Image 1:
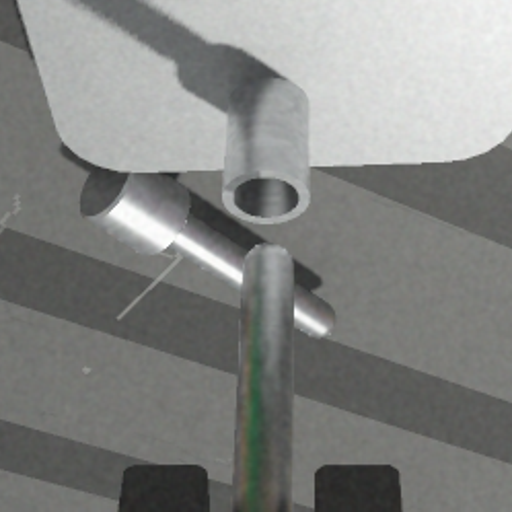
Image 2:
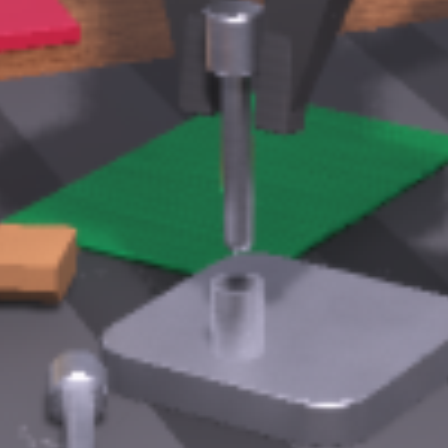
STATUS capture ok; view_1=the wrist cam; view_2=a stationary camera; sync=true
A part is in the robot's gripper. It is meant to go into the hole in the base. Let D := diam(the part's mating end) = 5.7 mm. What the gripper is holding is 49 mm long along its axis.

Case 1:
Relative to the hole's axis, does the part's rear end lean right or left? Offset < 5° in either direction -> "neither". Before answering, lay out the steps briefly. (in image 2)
Leading end at (239, 251)
30 mm back along its center line: (236, 104)
If it were straight, that would be at (236, 104)
The difference has a component of 0.1 px left
At about 5.32 px/mm, that's 0.1 / 5.32 = 0.0 mm
Its rear end leans asin(0.0 / 30) = 0° that way
Answer: neither
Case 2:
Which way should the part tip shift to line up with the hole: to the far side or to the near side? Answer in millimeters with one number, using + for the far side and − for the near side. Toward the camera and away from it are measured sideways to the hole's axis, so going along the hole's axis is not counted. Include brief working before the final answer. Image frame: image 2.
Image 2: leading end at (239, 251), hole at (237, 283)
Image 1: leading end at (269, 247), hole at (266, 197)
Let g be the gap along the axis, d the offset away from image 2's camera, and s the offset to the right in image 2
s ≈ 0.5 mm
In image 2 it looks 6.0 mm out along the axis: 0.92 g + 0.4 d = 6.0
In image 1 it looks 5.3 mm out along the axis: 0.81 g - 0.45 d - 0.37 s = 5.3
Solving: g = 6.6 mm, d = -0.3 mm
Answer: +0.3
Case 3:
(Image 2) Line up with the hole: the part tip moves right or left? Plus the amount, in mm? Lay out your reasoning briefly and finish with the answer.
Leading end at (239, 251), hole at (237, 283)
Gap along the axis ≈ 6.6 mm
Pushed straight in, it lands at (239, 283)
Its miss has a component of 2.4 px right
Scale that way ≈ 5.22 px/mm
Offset = 2.4 / 5.22 = 0.5 mm
Answer: 0.5 mm left
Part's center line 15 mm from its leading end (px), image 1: (265, 375)
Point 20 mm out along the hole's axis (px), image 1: (261, 360)
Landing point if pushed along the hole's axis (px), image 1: (270, 197)
